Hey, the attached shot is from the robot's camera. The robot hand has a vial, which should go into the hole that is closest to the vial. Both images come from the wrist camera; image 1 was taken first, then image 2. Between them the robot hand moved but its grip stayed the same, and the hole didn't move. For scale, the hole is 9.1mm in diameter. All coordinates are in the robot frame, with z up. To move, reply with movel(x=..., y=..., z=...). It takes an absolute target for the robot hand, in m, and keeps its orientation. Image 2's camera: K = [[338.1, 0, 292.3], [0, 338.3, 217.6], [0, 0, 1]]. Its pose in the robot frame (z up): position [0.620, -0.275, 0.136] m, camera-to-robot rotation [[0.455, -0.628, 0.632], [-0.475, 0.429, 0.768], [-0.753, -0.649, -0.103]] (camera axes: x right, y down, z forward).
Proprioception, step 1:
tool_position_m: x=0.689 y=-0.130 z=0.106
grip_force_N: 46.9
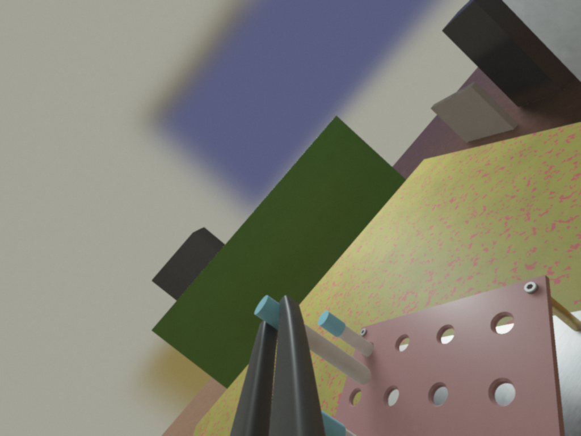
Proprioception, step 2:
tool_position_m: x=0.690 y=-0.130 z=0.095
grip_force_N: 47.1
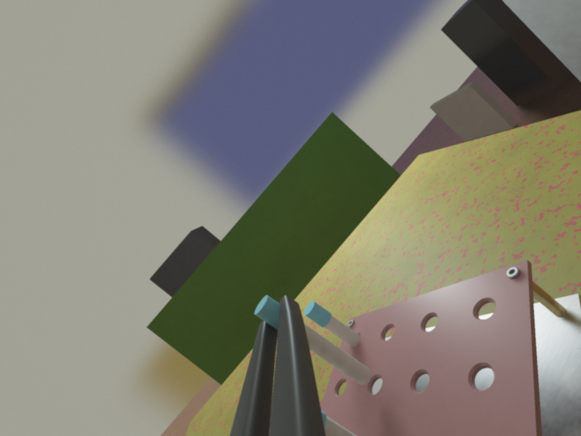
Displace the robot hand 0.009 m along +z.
movel(x=0.690, y=-0.130, z=0.104)
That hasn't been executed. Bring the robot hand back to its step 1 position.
movel(x=0.689, y=-0.130, z=0.106)
